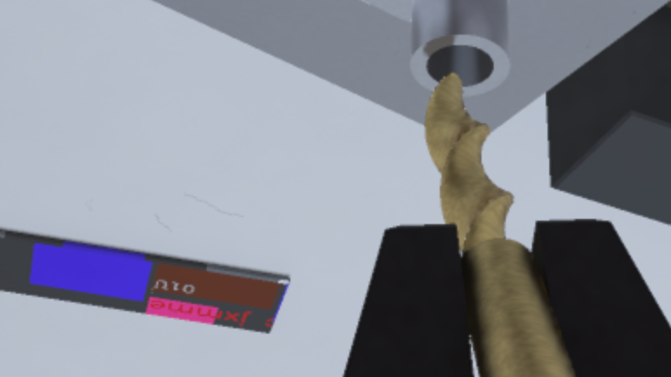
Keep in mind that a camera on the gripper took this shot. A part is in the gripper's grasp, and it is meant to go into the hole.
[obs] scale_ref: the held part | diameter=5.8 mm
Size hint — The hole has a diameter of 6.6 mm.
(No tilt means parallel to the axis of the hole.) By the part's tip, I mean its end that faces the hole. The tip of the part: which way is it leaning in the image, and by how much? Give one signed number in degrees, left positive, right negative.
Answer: 6°
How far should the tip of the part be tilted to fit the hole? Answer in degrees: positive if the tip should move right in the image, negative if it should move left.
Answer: +6°
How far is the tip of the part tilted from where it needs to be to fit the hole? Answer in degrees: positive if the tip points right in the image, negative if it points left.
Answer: -6°
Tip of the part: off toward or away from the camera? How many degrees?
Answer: Away, 32°
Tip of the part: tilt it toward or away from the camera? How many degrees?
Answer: Toward, 32°
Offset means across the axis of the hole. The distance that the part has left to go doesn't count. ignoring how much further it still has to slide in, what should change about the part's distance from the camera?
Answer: make it farther
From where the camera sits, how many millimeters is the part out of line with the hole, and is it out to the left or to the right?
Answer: 1.1 mm, to the left
